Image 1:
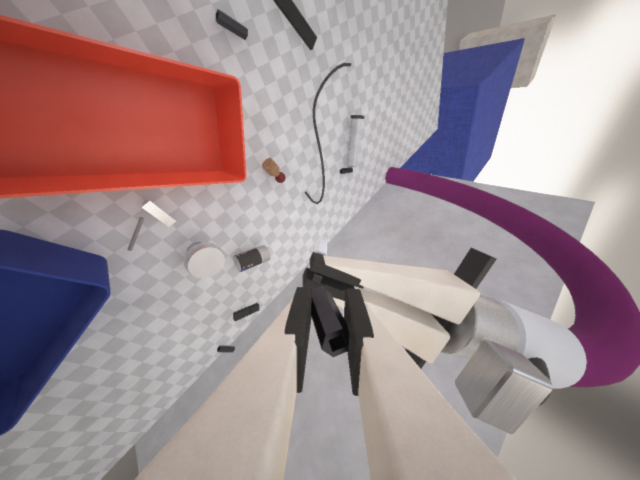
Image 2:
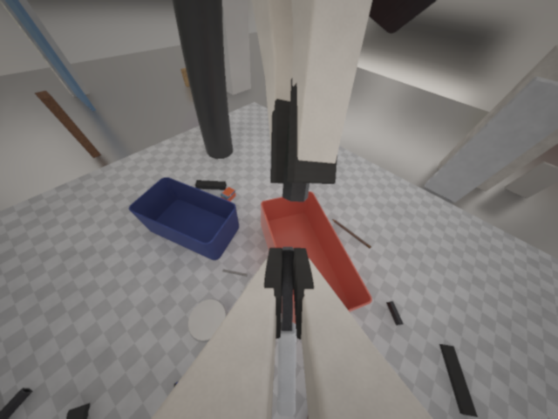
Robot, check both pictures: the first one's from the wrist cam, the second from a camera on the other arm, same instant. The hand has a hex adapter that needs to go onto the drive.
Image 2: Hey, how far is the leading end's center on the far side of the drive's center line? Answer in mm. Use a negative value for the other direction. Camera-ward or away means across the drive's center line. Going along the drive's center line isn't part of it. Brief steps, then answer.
Image 2: leading end at [294, 198], drive at [287, 248]
Image 1: leading end at [318, 296], drive at [316, 279]
Let g be the gap along the axis, d the offset away from image 2's camera, and s the offset to the right in image 2
s ≈ 3.5 mm
In image 2 it looks 26.7 mm out along the axis: 0.95 g + 0.32 d - 0.01 s = 26.7
In image 1 it looks 2.4 mm across the axis (right is positive): -0.95 d + 0.3 s = 2.4
Solving: g = 28.6 mm, d = -1.4 mm
=> -1.4
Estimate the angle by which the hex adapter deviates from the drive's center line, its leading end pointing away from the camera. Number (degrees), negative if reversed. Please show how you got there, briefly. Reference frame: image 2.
If it were straight, the hex adapter would be seen about 87° from end-on
It's seen about 72° from end-on
Its back end leans 87 - 72 = 15° nearer to the camera, so its leading end points further from the camera
=> 15
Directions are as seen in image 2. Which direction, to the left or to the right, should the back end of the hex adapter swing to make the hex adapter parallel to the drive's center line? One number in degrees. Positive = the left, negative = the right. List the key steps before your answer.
Leading end at [294, 198]
10 mm back along its center line: [296, 180]
If it were straight, that would be at [295, 179]
The difference has a component of 1.6 px to the right
At about 1.89 px/mm, that's 1.6 / 1.89 = 0.8 mm
Its back end leans asin(0.8 / 10) = 5° that way, so its leading end points to the left
=> 5
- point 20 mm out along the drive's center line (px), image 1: [314, 293]
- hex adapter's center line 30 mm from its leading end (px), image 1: [333, 332]
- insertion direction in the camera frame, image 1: [0.04, -0.25, 0.97]
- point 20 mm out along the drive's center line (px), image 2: [288, 213]
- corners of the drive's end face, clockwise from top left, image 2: [282, 246], [293, 246], [293, 250], [282, 249]
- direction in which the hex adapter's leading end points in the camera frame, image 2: [-0.07, 0.93, 0.37]
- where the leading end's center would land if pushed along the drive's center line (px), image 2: [294, 249]
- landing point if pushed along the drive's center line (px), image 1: [320, 276]
